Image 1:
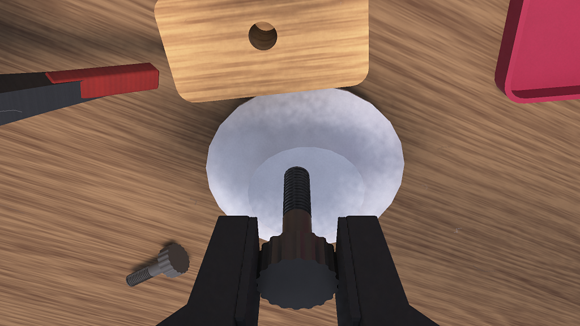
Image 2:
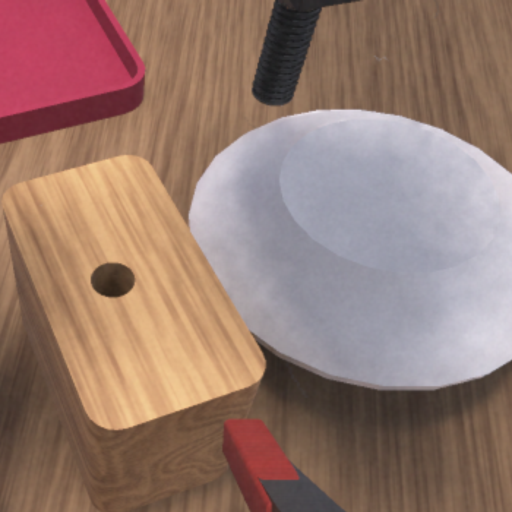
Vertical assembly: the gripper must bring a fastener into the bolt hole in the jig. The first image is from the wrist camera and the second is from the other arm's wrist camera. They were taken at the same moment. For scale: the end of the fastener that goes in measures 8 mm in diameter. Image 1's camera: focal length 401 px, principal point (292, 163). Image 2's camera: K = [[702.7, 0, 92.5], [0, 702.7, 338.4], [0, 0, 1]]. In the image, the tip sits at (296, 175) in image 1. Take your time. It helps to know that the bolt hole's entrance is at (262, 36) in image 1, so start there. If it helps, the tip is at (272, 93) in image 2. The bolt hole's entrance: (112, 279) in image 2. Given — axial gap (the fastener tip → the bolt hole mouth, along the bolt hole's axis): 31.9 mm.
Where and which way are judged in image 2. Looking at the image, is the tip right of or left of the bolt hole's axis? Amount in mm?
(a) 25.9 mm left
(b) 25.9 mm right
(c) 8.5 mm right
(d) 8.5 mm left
b
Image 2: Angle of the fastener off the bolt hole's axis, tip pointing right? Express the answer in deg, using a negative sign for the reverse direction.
-3
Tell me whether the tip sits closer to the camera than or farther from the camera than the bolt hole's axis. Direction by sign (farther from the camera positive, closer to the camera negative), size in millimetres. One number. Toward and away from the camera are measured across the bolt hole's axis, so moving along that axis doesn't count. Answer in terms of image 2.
23.0
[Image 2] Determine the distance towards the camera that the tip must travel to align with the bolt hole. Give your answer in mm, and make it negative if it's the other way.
23.0
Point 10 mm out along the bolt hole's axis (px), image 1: (261, 46)
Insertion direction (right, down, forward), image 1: [-0.01, -0.57, 0.82]
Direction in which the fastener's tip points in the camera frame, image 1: [0.01, -0.60, 0.80]
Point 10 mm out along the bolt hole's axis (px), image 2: (113, 248)
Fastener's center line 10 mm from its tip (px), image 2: (286, 45)
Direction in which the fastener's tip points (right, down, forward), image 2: [-0.03, 0.55, 0.84]
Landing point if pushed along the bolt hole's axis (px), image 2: (243, 213)
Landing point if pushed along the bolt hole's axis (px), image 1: (295, 125)
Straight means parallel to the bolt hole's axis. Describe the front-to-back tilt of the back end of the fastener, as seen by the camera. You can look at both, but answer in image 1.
Leaning away from the camera
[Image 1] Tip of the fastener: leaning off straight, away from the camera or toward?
Toward
